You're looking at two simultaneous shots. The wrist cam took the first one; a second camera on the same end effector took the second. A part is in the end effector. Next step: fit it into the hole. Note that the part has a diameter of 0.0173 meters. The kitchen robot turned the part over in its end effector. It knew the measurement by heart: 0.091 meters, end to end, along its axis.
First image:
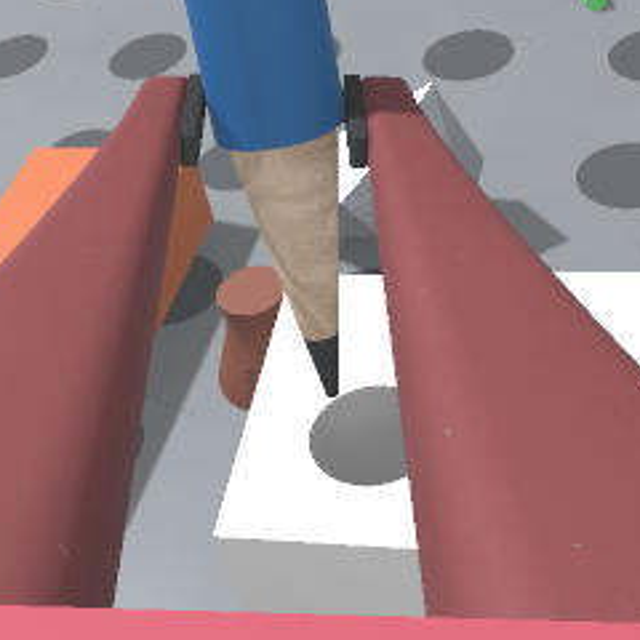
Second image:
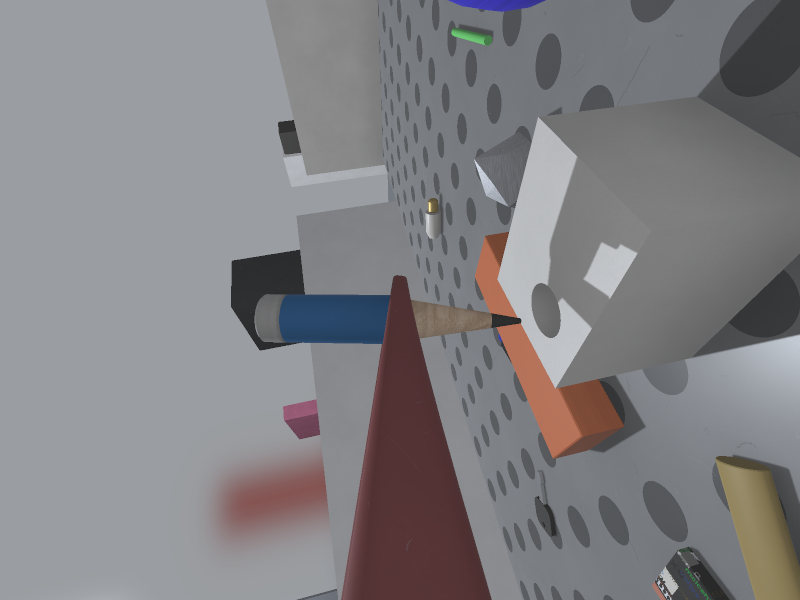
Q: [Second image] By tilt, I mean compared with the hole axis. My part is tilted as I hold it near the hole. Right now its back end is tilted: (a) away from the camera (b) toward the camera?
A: a

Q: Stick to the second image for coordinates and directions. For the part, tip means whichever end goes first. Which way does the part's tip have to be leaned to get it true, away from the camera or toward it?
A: Away

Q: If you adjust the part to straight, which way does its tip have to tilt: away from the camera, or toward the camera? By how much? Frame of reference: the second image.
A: Away from the camera, 11 degrees

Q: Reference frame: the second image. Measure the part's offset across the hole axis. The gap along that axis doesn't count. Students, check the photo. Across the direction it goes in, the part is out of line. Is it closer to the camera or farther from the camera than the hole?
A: Farther

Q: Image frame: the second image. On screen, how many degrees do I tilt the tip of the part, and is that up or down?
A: 12°, up

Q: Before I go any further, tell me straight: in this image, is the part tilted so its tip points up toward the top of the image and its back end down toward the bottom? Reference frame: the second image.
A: No

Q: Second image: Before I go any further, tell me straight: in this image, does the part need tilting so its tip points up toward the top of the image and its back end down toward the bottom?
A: Yes

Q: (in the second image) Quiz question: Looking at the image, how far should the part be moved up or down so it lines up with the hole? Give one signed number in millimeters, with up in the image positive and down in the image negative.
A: +1.8 mm

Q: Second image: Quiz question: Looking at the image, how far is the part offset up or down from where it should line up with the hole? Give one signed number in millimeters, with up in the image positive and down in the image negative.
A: -1.8 mm
